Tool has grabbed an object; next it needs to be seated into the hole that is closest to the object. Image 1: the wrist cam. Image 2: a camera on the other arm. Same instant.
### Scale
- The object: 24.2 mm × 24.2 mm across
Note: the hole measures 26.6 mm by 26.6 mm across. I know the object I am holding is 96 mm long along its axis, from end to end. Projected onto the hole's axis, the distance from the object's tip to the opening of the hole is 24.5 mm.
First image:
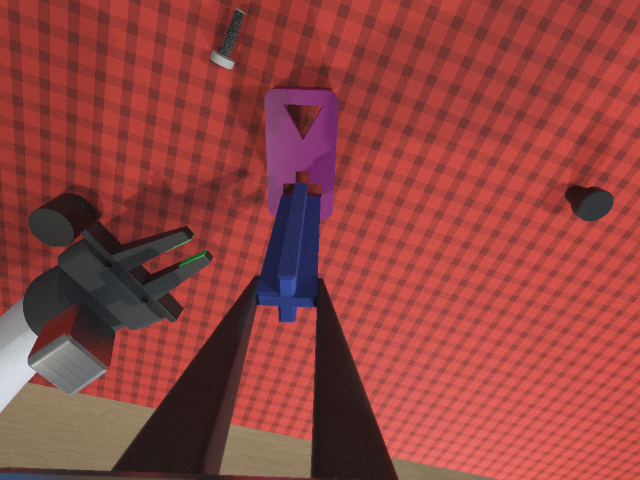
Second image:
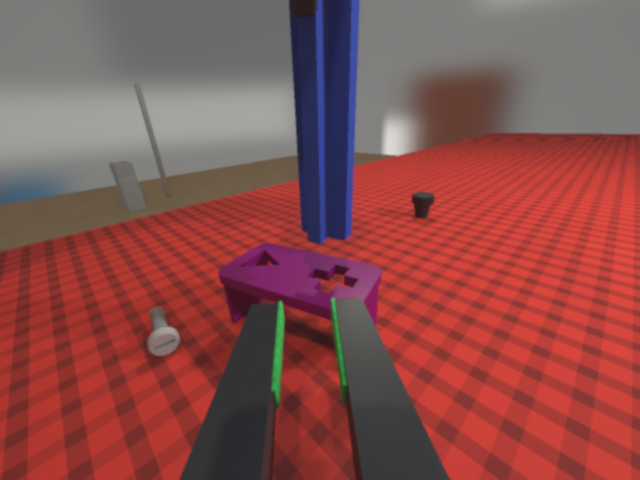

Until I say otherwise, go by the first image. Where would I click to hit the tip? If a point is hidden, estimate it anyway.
(301, 200)
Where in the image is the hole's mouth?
(302, 190)
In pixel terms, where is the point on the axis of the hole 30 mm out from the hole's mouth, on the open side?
(300, 207)
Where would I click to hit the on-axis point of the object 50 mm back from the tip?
(295, 241)
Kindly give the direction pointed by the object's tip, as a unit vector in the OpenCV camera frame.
[0.02, -0.51, 0.86]
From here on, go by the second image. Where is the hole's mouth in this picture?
(332, 277)
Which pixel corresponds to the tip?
(326, 234)
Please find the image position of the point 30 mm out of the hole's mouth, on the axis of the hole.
(330, 225)
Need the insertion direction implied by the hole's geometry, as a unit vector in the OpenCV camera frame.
[0.05, 0.91, 0.42]
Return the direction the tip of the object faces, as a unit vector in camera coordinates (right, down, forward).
[0.02, 0.89, 0.45]
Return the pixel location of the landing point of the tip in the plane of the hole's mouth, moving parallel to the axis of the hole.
(327, 276)
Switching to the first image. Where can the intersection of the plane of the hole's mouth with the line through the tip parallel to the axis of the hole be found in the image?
(302, 186)
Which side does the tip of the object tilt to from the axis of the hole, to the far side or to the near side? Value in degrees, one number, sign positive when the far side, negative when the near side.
-3
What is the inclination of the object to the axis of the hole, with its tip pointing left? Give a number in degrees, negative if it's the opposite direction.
-1
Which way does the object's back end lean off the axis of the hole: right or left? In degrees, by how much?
Left, 1°
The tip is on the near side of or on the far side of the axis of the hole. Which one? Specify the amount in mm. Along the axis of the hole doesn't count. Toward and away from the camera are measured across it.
Near side, 2.8 mm
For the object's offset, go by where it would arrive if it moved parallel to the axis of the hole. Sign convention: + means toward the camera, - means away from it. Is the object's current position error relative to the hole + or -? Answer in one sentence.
The error is +.
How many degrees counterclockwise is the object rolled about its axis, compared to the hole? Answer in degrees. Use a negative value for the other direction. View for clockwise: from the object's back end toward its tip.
0
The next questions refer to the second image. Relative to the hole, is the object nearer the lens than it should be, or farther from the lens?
Farther
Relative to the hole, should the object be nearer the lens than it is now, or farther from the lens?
Nearer
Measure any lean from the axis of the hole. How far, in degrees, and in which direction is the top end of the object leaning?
2° to the right
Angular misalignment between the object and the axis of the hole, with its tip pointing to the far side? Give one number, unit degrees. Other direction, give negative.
2
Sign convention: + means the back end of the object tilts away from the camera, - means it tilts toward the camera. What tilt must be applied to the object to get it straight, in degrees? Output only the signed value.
+2
